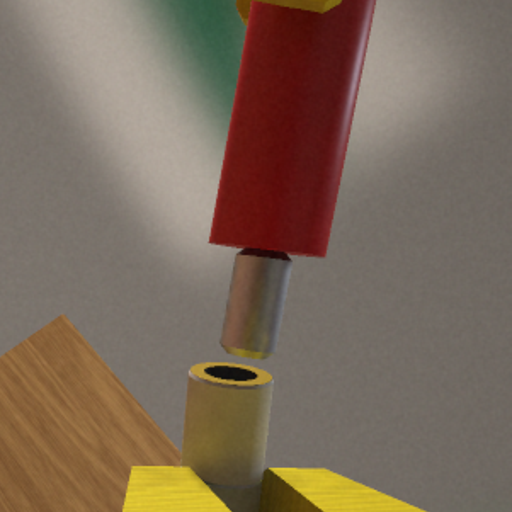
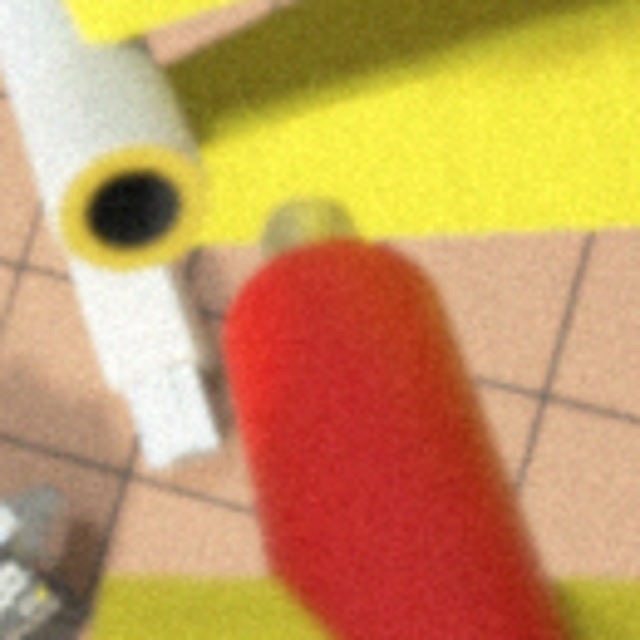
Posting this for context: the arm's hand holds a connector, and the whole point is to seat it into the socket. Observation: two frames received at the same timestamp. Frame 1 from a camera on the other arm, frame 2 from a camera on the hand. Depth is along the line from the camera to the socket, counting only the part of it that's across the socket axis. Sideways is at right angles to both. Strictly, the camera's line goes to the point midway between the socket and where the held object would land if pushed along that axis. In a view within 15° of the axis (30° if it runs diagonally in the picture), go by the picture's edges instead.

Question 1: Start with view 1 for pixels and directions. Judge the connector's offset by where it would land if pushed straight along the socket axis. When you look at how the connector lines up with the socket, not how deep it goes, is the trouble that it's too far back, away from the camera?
No
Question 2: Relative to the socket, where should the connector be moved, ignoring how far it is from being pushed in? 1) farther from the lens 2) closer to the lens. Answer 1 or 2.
1
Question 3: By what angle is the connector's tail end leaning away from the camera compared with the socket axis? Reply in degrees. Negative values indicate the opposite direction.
+8
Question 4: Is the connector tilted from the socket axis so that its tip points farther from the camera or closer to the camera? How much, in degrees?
8° closer
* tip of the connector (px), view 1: (245, 355)
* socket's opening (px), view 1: (230, 373)
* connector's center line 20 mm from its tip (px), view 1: (282, 160)
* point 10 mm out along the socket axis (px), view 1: (239, 289)
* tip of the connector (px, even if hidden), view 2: (307, 230)
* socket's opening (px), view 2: (132, 210)
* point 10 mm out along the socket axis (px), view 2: (170, 309)
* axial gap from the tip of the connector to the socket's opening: 5 mm
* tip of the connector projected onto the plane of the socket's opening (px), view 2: (285, 187)
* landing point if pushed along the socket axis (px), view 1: (241, 397)
